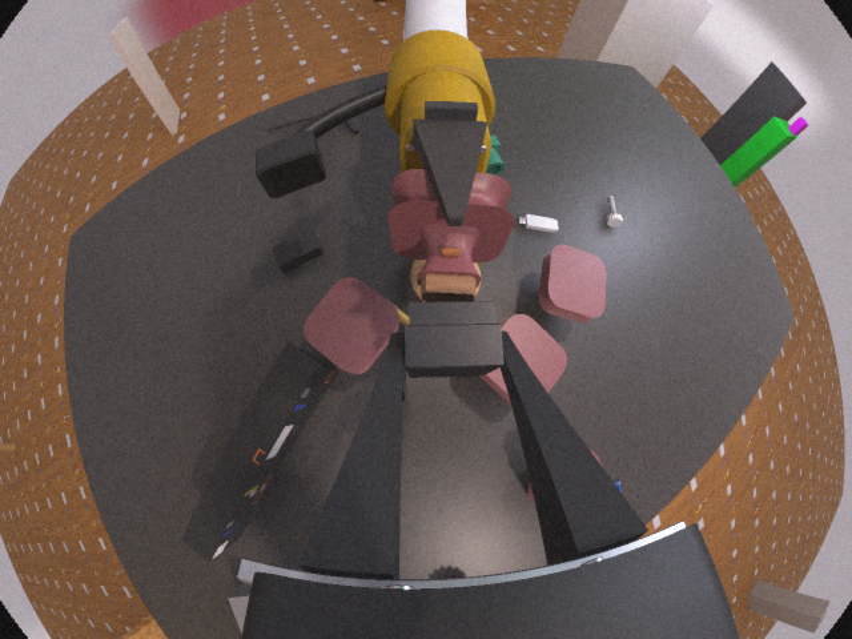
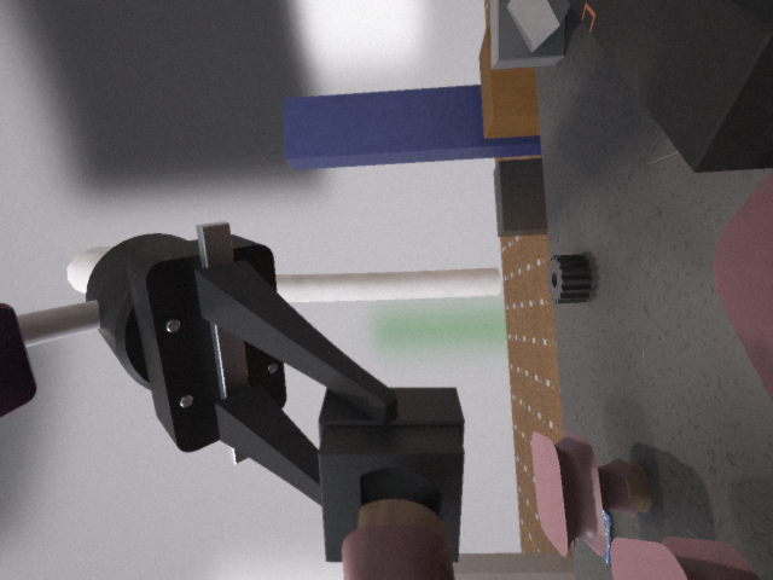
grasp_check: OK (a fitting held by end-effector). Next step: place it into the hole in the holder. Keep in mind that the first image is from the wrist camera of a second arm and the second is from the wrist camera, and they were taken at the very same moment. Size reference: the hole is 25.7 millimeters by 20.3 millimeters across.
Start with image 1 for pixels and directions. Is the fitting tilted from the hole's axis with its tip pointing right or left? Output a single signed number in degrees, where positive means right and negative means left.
-3.7
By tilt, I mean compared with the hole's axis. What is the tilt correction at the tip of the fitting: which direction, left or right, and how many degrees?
Right, 3.7°
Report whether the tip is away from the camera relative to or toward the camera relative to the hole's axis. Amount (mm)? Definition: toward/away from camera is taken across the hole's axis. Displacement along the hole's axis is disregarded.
away, 0.3 mm
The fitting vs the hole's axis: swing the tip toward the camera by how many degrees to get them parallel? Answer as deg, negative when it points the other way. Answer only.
-0.7
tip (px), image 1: (448, 298)
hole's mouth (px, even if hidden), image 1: (448, 313)
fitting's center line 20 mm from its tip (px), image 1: (449, 258)
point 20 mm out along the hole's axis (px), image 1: (446, 272)
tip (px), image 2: (393, 538)
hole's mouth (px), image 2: (391, 511)
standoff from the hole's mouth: 7.4 mm
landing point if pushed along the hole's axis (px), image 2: (392, 511)
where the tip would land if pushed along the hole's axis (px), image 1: (448, 314)
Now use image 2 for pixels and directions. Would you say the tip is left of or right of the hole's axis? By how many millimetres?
right, 0.3 mm
